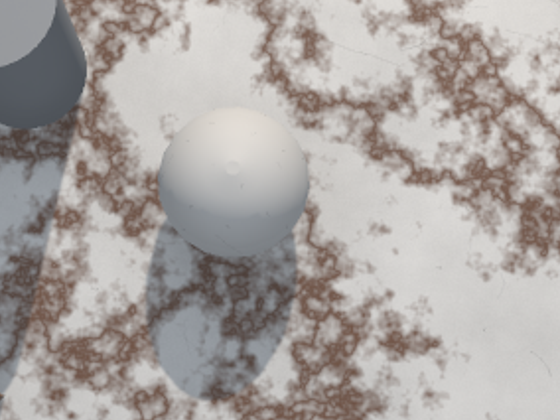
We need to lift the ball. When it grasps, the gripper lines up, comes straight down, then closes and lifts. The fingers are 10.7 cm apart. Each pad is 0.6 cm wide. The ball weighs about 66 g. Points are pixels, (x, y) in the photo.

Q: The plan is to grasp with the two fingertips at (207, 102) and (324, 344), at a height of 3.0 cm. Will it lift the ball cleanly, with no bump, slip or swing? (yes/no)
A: yes
